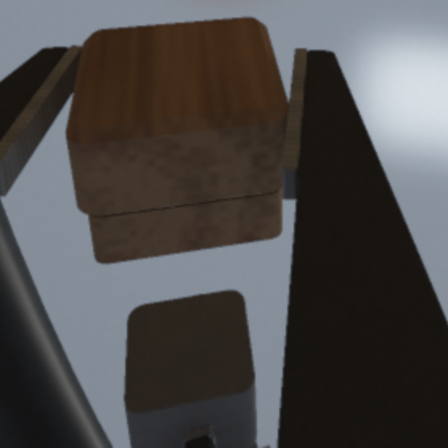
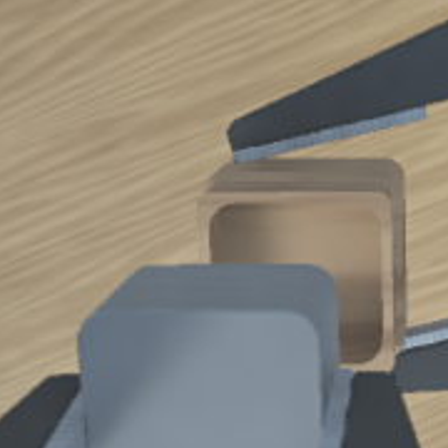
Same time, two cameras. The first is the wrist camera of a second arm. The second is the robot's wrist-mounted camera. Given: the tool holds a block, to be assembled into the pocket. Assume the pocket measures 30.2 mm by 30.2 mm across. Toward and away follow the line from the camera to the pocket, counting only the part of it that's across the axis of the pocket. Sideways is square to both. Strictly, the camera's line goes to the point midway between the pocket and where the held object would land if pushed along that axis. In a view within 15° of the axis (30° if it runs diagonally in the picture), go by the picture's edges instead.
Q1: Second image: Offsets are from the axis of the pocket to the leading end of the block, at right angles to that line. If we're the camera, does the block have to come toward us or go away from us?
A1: away from us
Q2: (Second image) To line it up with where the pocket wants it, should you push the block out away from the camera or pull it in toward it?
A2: Push out
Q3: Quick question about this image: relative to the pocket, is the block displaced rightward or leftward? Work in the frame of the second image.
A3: It's displaced leftward.
